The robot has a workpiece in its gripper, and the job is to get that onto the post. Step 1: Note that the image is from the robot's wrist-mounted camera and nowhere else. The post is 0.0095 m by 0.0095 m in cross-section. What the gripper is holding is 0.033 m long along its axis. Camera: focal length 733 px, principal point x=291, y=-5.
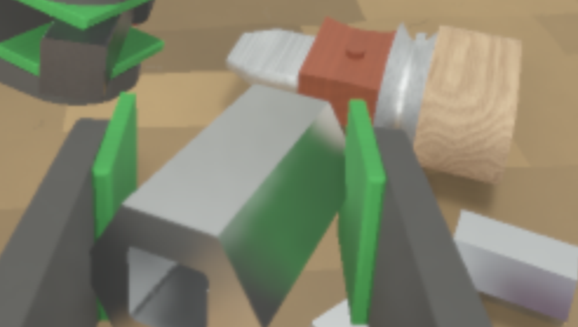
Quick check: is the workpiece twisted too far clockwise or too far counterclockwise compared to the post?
counterclockwise
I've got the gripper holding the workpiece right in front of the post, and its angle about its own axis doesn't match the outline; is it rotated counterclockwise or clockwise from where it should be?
It's rotated 7° counterclockwise from where it should be.
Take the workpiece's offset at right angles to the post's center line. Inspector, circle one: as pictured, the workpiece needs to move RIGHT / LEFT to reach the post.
Left
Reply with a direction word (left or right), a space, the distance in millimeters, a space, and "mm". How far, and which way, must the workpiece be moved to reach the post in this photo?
left 33.3 mm
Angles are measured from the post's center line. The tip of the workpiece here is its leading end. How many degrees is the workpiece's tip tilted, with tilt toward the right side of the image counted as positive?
25°
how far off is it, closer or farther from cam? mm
farther, 4.0 mm
